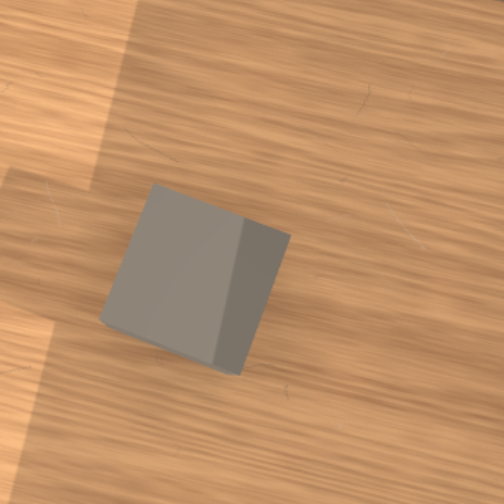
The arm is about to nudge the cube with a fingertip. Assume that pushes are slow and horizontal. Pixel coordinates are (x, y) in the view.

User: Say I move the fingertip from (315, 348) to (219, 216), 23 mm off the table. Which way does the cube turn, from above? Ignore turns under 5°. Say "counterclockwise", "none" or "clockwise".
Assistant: counterclockwise
